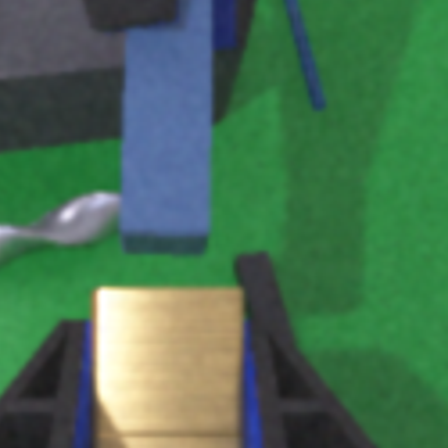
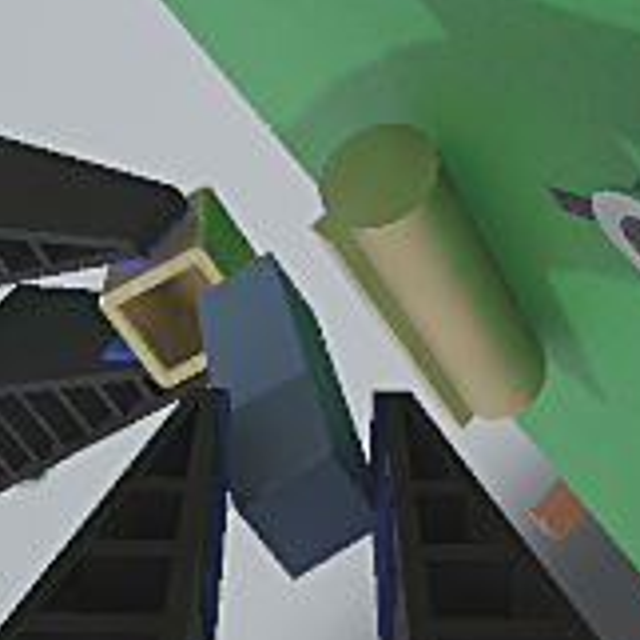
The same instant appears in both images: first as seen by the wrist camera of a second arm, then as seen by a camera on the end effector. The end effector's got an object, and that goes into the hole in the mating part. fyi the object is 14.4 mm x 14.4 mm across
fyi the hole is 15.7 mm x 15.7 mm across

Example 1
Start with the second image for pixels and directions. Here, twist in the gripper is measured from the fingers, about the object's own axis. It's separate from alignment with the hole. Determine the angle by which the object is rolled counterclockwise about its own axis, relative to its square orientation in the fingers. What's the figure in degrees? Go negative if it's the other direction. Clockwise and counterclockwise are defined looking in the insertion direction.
32

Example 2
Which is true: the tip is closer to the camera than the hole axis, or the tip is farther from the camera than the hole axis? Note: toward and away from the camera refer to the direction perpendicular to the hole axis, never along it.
closer

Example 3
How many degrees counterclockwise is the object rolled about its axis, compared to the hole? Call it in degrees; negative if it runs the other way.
1

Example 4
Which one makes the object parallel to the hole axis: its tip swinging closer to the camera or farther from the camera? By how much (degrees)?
closer, 4 degrees

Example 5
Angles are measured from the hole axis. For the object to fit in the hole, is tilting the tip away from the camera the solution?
No

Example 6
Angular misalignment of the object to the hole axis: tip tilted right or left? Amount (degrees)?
left, 8 degrees

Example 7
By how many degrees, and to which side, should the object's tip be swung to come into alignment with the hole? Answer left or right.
8 degrees, right
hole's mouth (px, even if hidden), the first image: (167, 292)
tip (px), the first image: (164, 245)
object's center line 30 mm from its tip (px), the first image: (167, 78)
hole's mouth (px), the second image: (182, 319)
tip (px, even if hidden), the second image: (255, 304)
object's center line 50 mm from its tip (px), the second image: (305, 488)
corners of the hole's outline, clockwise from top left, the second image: (119, 306), (196, 265), (244, 333), (168, 372)
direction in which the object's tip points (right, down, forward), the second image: [-0.16, -0.35, 0.92]
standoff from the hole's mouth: 8.5 mm
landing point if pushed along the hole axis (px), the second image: (256, 277)
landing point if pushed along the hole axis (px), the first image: (164, 297)
